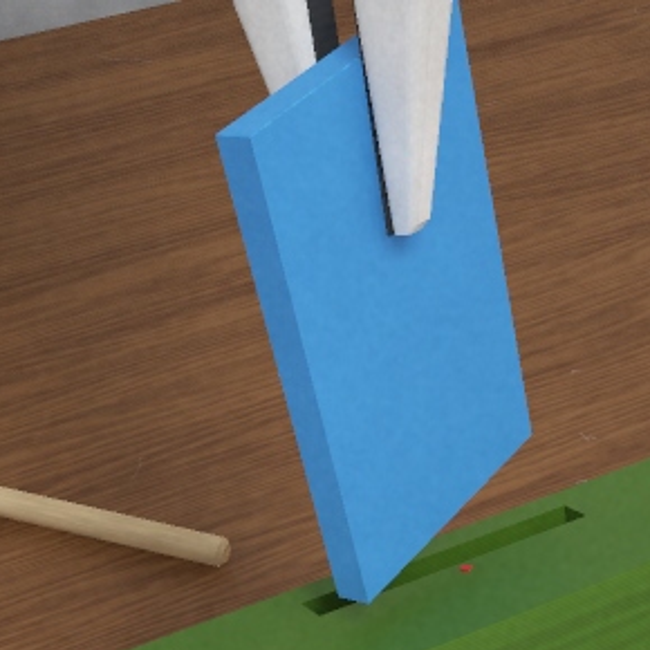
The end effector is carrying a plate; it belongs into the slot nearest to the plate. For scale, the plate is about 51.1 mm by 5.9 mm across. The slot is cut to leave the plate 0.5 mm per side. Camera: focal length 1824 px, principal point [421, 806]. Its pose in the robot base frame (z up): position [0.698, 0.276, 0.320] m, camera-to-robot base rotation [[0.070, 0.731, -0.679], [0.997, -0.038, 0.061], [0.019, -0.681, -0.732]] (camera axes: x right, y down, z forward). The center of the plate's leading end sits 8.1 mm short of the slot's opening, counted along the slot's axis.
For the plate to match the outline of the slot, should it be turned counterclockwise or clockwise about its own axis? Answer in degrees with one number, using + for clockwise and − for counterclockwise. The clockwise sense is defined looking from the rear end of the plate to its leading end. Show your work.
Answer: Across its leading end, its midline runs from [425, 510] to [454, 516]
Matched to the slot, that would run from [430, 506] to [449, 520]
So it's rolled about 25° counterclockwise
So: 25
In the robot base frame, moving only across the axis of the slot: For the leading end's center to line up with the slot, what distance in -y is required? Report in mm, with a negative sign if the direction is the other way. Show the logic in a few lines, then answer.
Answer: Move right ≈ 0.0 mm, along [-0.02, 0.99, 0.15]
Move away from the camera ≈ 0.0 mm, along [-0.96, 0.02, -0.28]
y: 0.0 × 0.99 + 0.0 × 0.02 = 0.0 mm
So: 0.0
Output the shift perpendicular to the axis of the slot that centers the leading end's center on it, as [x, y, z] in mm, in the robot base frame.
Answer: [0.0, 0.0, 0.0]
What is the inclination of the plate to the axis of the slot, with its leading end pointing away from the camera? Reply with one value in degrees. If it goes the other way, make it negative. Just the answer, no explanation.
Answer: 10
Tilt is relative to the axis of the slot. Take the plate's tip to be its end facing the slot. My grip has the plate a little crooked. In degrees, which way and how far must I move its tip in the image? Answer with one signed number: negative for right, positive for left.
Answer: 3°
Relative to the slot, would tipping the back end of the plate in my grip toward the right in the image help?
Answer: Yes
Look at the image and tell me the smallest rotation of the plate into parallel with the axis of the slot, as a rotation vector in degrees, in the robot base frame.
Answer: [-3, -10, -2]
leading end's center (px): [439, 513]
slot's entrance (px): [446, 558]
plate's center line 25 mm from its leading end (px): [410, 378]
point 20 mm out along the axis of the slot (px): [429, 444]
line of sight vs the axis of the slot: 67°
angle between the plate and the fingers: 11°
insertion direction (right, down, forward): [0.15, 0.85, 0.51]
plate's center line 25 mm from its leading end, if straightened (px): [417, 365]
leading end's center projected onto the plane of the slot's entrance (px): [446, 558]
